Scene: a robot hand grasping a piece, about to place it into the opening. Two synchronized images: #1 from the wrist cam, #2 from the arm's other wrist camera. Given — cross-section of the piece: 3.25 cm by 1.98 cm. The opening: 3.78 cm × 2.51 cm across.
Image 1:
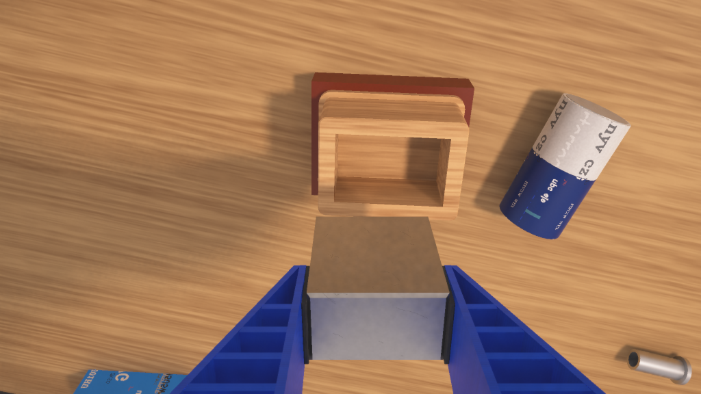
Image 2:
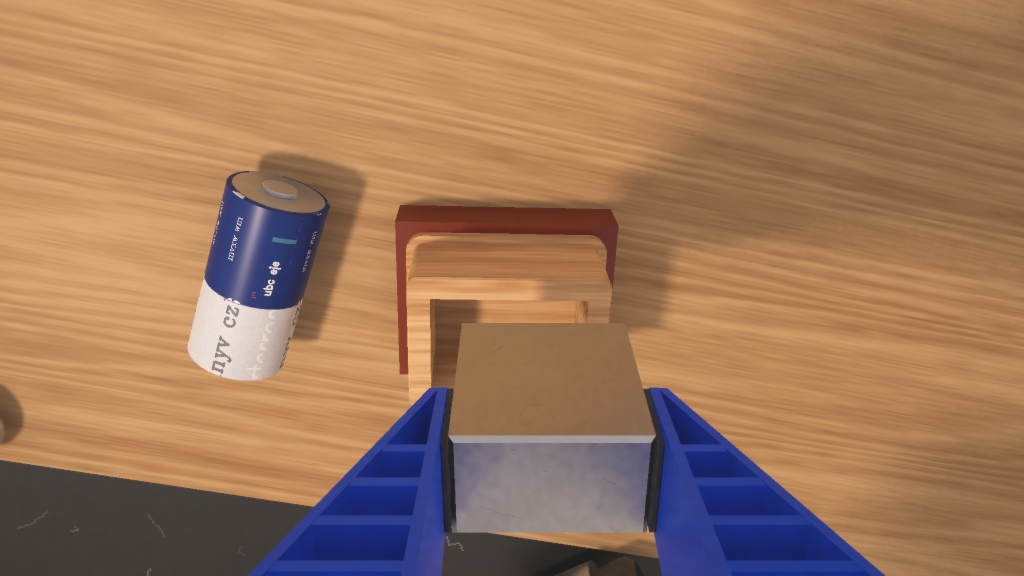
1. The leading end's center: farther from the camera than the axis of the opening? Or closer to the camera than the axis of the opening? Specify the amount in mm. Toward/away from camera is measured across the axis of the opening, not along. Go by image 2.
Closer, 11 mm
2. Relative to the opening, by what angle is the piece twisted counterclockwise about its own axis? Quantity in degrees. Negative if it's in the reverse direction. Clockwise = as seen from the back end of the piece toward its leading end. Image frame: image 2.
2
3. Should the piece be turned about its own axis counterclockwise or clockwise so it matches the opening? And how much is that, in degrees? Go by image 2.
Clockwise, 2°
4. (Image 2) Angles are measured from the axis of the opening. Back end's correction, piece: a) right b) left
a
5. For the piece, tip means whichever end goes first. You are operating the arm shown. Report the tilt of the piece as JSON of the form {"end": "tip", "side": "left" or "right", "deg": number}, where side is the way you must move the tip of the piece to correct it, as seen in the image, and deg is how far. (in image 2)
{"end": "tip", "side": "left", "deg": 2}
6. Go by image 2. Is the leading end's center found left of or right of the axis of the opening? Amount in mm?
Right, 7 mm
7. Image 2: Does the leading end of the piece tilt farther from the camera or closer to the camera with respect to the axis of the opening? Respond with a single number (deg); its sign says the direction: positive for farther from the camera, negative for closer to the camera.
-1
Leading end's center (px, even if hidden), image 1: (371, 244)
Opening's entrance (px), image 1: (390, 171)
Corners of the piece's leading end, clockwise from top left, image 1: (319, 217), (424, 217), (421, 270), (320, 270)
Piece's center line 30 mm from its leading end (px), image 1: (375, 306)
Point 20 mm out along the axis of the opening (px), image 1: (392, 198)
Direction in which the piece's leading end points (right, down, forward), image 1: [0.00, -0.43, 0.90]
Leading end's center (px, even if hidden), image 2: (542, 363)
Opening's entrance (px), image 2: (508, 346)
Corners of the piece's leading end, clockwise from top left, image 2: (466, 324), (619, 324), (614, 400), (468, 400)
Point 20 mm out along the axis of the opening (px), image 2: (510, 389)
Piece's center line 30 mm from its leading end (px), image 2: (548, 454)
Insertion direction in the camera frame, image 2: [-0.04, -0.41, 0.91]
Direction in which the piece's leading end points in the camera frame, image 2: [0.00, -0.43, 0.90]
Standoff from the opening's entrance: 28 mm
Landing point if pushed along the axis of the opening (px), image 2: (533, 304)
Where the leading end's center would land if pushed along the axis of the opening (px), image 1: (371, 201)
